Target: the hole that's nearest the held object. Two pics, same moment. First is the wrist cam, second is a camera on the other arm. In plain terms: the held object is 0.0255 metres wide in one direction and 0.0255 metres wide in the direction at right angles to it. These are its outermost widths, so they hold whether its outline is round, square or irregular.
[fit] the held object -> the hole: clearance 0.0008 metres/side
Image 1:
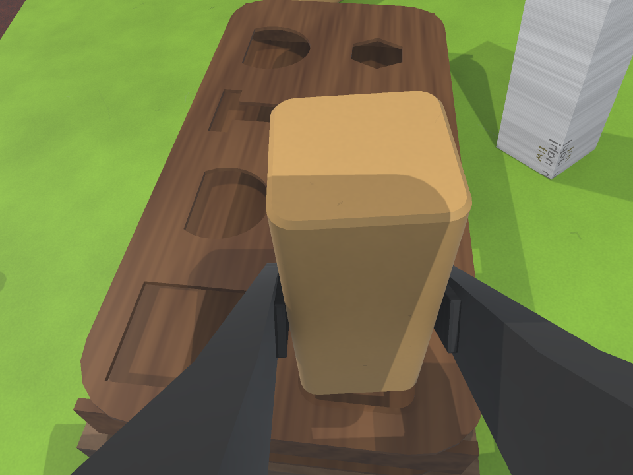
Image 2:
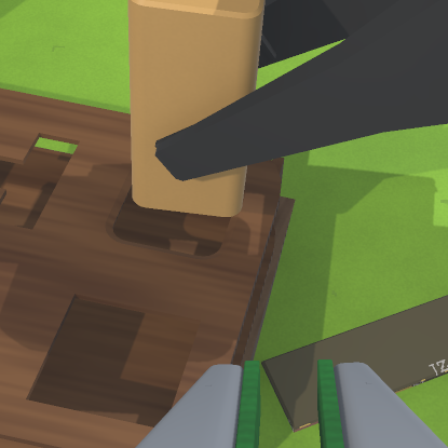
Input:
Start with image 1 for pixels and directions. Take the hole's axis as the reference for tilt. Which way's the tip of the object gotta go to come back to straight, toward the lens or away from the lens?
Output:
Toward

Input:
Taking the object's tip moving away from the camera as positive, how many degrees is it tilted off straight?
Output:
1.9°

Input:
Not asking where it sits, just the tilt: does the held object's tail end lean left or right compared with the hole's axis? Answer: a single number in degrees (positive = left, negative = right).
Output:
+2.6

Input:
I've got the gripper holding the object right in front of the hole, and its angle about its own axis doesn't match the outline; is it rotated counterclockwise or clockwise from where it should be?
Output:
It's rotated 7.8° counterclockwise from where it should be.

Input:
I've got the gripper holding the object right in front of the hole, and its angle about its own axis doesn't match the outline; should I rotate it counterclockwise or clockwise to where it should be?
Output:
Rotate it 7.8° clockwise.

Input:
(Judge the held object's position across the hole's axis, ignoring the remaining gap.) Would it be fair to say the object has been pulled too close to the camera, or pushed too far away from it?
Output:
pulled

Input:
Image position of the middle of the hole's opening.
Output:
(361, 350)

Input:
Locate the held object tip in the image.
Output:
(355, 338)

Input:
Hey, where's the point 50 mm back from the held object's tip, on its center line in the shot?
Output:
(360, 187)

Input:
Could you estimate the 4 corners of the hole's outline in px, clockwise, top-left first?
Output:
(315, 300), (414, 310), (416, 409), (303, 397)

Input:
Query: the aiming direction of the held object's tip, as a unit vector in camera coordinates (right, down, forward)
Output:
[0.05, 0.61, 0.79]

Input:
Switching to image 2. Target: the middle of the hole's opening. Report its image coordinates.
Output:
(177, 207)

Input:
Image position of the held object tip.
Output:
(192, 175)

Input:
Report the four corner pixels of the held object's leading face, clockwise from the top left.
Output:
(149, 134), (246, 146), (237, 218), (133, 205)

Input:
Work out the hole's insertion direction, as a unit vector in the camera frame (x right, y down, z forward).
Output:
[-0.10, 0.68, 0.73]

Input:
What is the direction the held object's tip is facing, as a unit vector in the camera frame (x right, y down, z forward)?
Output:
[-0.12, 0.64, 0.76]

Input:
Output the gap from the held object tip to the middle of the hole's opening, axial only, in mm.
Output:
14.5 mm

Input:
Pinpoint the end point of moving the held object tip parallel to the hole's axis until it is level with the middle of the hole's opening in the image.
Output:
(191, 217)

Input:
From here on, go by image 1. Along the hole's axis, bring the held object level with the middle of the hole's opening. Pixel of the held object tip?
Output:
(351, 365)

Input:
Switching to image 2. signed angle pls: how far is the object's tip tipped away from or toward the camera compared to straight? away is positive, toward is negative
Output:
+3.0°

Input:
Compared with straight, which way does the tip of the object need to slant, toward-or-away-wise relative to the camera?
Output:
Toward the camera
